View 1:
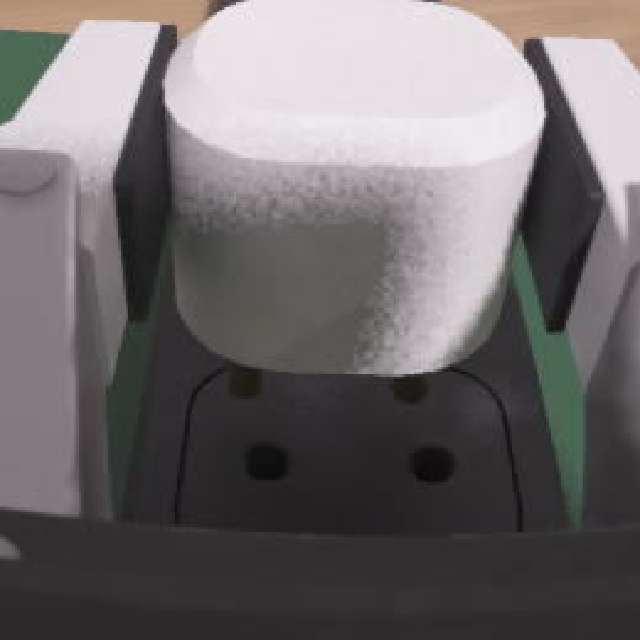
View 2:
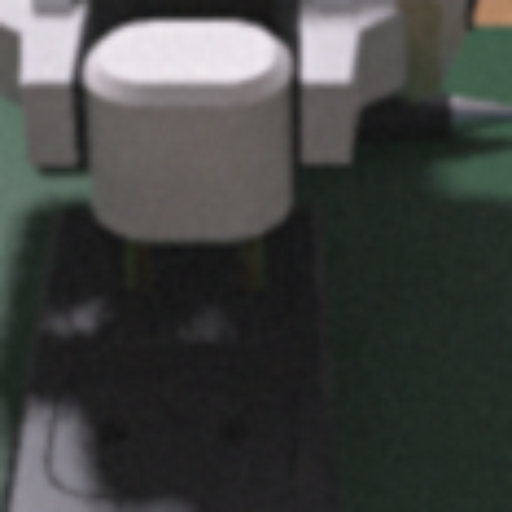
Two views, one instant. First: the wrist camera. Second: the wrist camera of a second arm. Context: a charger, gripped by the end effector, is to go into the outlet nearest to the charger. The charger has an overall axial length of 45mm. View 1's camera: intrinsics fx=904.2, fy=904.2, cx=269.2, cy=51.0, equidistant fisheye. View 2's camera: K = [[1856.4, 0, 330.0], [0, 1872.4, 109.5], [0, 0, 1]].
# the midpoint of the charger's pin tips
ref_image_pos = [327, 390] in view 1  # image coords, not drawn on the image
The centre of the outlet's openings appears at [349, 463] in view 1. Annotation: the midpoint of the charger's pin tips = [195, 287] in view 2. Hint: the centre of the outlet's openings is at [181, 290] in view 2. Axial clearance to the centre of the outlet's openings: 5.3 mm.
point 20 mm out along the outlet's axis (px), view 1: [365, 350]
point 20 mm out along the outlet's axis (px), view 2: [177, 192]
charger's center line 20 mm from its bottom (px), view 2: [192, 186]
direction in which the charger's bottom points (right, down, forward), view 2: [-0.01, 0.87, 0.49]
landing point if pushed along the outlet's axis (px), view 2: [196, 312]
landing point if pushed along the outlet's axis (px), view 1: [325, 417]
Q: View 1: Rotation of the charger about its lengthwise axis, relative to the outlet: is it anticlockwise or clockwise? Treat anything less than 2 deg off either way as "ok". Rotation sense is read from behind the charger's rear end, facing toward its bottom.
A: ok
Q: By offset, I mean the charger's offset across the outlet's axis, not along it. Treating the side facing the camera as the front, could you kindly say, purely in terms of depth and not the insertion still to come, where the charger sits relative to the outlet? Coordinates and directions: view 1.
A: Behind it
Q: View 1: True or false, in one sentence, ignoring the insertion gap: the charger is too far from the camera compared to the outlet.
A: True, it is too far from the camera.
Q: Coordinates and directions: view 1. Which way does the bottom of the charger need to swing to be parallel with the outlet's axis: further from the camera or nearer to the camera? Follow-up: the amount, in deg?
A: 0 deg
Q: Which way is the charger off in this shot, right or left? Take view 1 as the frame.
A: It's off to the left.
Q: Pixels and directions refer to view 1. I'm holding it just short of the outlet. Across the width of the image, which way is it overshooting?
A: To the left.
